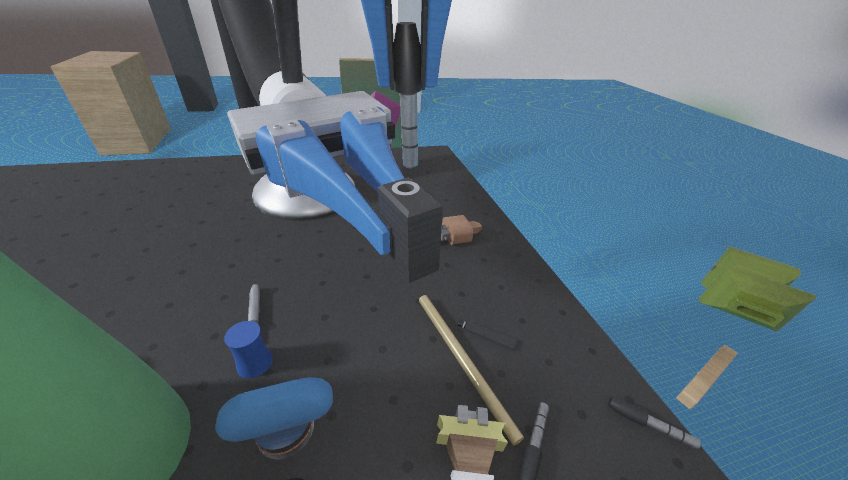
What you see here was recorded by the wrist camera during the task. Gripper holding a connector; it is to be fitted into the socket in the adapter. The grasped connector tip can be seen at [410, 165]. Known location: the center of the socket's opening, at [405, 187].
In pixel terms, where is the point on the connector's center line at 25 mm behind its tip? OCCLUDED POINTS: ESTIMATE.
[408, 104]
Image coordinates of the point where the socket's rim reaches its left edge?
[397, 188]
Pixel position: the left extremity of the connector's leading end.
[405, 166]
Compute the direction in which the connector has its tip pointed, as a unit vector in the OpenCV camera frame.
[0.00, 0.77, 0.63]
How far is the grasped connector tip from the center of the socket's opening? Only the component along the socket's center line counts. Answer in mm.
5 mm
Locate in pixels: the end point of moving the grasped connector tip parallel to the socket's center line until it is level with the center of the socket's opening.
[410, 177]
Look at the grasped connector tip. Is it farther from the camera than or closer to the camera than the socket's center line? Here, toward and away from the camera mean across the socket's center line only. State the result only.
Farther
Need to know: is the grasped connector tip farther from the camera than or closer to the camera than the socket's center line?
Farther
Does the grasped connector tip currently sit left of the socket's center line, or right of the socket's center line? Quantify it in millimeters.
2 mm right
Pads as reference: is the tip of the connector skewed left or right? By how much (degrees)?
1.0° right
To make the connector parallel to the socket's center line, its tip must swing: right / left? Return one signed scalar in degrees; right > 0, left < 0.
-1.0
